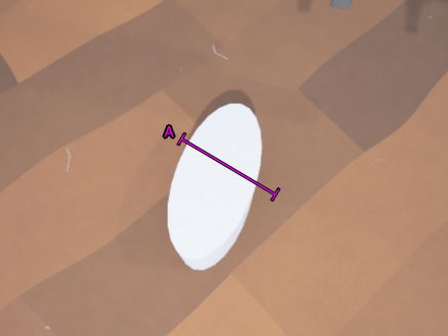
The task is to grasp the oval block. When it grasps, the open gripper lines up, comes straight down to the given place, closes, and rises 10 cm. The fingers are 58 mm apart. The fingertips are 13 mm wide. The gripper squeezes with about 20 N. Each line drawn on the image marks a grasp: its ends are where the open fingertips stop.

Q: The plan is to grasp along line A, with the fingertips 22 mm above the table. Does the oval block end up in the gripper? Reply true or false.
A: true
